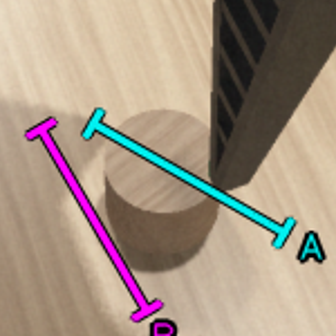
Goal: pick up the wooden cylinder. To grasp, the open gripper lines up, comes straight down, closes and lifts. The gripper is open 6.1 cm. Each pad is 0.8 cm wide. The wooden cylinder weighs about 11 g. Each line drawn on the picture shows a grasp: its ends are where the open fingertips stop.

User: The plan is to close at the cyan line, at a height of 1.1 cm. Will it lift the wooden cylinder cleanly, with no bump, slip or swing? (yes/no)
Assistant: yes
